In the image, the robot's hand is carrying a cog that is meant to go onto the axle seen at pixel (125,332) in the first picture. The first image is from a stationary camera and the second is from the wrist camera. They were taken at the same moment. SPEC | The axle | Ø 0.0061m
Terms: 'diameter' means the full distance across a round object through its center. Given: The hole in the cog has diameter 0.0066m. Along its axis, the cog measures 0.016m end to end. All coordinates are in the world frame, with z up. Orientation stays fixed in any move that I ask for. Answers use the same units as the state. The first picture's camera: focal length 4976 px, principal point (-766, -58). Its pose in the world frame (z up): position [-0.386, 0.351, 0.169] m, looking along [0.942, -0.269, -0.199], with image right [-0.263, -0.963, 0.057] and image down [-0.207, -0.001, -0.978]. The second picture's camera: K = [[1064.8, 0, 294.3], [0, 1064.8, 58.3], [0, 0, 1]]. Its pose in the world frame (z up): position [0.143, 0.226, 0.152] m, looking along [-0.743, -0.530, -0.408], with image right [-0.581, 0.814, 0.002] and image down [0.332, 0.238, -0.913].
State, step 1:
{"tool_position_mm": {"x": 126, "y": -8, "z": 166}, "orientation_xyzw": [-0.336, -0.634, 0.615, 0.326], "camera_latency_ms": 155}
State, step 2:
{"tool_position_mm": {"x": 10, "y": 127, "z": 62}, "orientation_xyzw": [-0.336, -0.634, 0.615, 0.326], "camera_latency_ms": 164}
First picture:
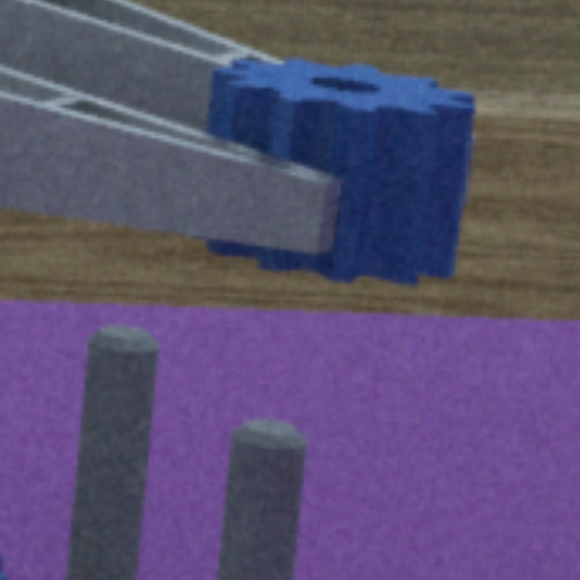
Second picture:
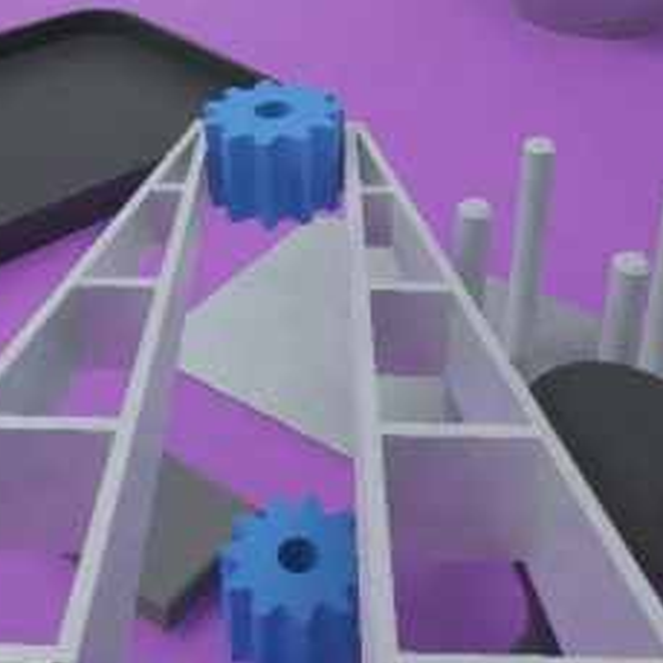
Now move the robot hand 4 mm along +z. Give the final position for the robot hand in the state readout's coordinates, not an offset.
{"x": 10, "y": 127, "z": 66}
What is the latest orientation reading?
[-0.336, -0.634, 0.615, 0.326]
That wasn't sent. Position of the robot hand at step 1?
{"x": 126, "y": -8, "z": 166}
